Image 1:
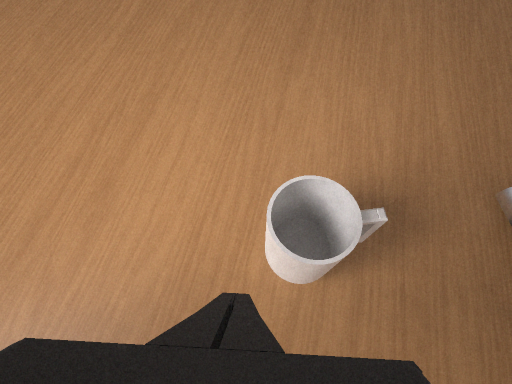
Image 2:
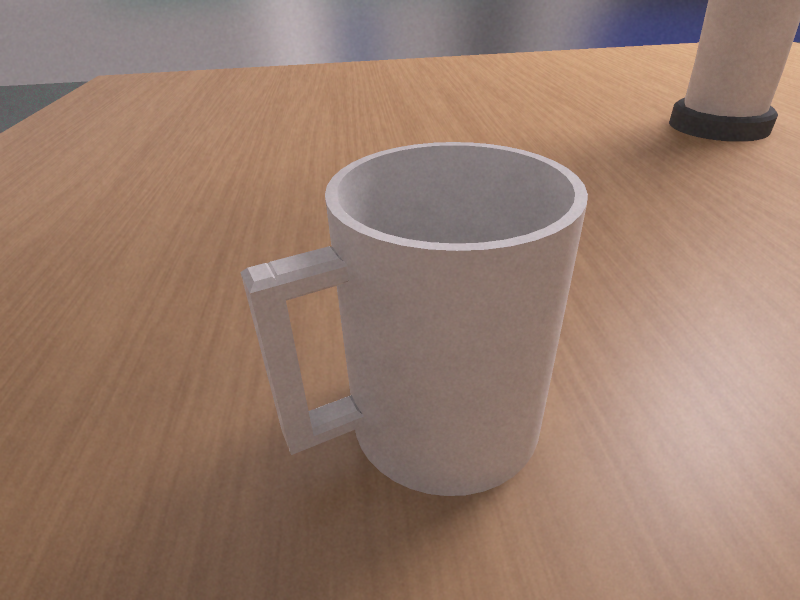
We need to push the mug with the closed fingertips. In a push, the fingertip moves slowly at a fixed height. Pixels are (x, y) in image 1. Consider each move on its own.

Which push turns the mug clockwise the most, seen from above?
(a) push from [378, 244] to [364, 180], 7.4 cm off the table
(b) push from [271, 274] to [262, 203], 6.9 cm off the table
(b)

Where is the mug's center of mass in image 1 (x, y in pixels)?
[310, 236]
